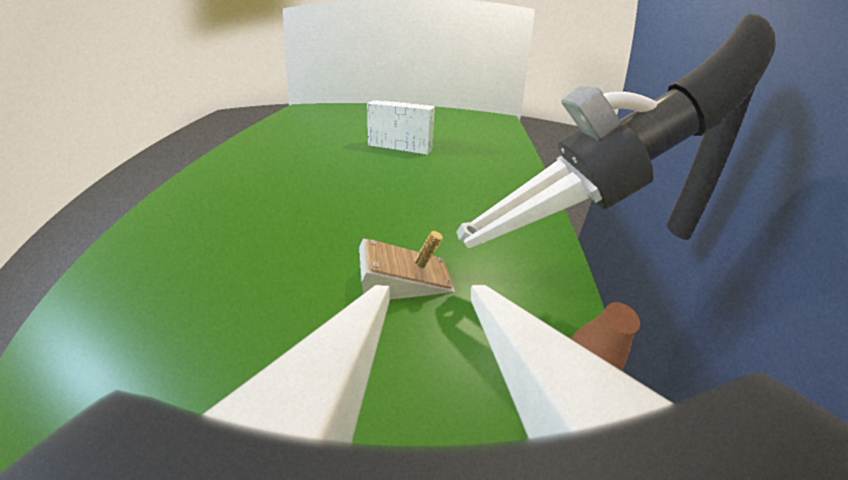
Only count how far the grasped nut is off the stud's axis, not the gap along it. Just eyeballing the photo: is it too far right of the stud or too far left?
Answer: It's too far right.

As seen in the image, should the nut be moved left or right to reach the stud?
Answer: Left

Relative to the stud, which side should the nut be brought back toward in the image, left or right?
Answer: Left

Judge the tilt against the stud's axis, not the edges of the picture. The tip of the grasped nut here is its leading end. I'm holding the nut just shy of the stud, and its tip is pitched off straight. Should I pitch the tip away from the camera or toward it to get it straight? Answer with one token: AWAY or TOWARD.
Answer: TOWARD

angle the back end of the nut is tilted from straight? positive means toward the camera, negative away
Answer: +5°
